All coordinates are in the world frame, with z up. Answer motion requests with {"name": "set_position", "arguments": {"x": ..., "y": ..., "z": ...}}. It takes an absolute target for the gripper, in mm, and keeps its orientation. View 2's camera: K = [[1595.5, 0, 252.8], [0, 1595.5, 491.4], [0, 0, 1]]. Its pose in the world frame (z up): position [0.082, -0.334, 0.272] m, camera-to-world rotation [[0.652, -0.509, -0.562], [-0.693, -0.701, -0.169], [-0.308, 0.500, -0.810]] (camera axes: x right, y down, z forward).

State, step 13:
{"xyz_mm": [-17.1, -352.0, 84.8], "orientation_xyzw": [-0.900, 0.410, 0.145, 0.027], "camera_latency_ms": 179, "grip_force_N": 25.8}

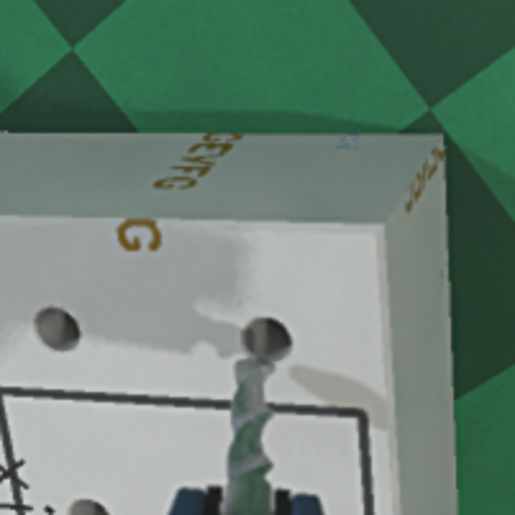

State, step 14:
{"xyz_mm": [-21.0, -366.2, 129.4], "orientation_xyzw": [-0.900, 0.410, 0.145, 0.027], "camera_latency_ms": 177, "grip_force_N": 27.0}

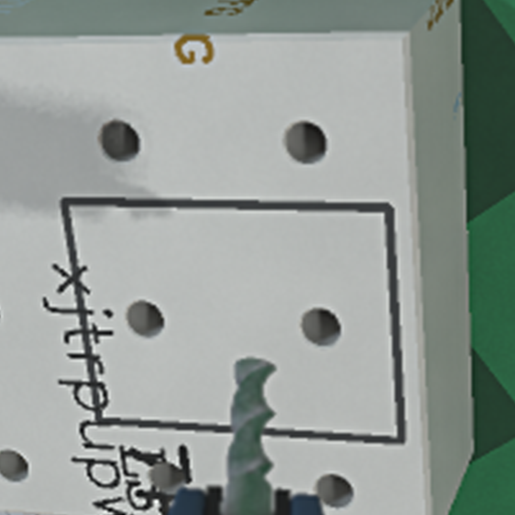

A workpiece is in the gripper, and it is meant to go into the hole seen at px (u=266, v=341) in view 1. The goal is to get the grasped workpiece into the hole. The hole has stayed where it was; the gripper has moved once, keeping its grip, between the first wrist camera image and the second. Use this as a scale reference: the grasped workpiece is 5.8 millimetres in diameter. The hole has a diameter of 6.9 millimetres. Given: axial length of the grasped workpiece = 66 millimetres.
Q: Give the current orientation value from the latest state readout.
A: [-0.900, 0.410, 0.145, 0.027]
